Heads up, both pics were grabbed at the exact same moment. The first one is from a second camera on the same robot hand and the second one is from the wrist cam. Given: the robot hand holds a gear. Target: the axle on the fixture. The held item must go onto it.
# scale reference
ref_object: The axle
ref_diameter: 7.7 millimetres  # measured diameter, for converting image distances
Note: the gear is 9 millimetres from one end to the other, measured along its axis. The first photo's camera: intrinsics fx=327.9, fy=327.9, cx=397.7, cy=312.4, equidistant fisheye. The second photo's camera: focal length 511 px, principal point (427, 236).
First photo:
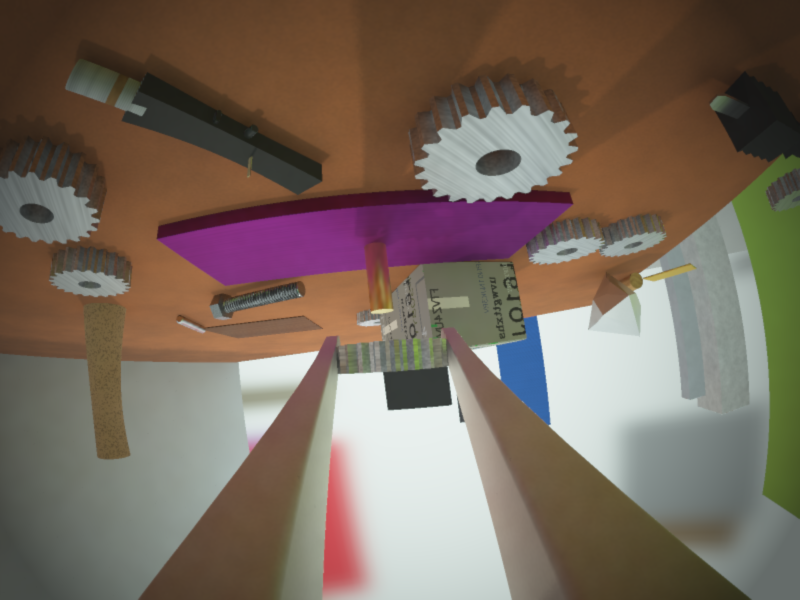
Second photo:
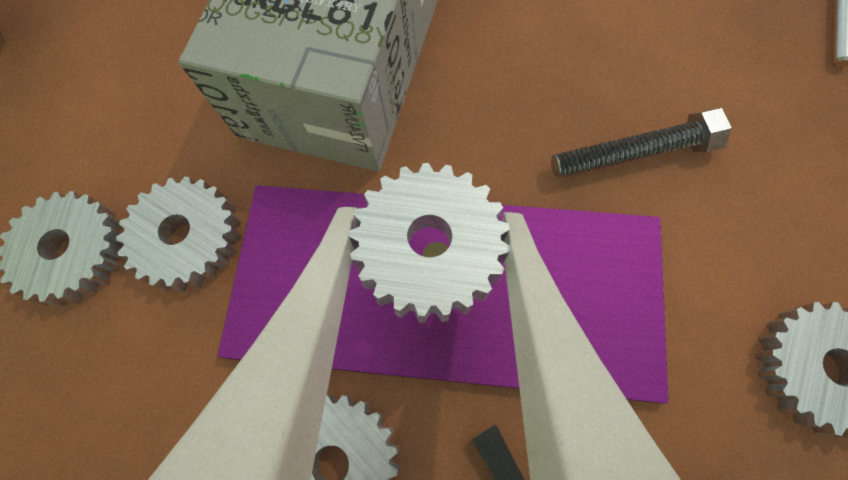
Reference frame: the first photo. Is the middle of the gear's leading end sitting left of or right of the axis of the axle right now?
Right

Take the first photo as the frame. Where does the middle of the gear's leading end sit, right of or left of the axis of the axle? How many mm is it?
2 mm right

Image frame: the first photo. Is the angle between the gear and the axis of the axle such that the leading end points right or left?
Right

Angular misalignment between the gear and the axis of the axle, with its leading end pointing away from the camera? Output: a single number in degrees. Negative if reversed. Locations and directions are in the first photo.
-1

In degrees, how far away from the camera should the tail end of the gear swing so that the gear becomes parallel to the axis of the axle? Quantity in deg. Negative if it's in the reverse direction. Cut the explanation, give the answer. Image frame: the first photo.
-1

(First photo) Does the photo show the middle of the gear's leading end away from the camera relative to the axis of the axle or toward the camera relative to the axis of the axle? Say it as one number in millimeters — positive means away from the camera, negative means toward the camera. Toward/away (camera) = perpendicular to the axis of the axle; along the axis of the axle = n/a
-1

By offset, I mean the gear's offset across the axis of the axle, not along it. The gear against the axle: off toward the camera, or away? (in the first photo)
toward the camera
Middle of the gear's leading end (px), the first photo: (391, 343)
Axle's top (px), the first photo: (382, 311)
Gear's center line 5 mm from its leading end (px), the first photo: (392, 359)
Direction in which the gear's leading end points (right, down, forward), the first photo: [-0.08, -0.98, 0.16]
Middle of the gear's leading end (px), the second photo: (429, 247)
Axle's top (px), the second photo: (437, 255)
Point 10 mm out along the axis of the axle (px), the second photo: (436, 244)
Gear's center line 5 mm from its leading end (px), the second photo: (429, 240)
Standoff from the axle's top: 11 mm
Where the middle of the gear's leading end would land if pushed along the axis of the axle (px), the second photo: (430, 260)
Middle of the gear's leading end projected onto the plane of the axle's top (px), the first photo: (387, 310)
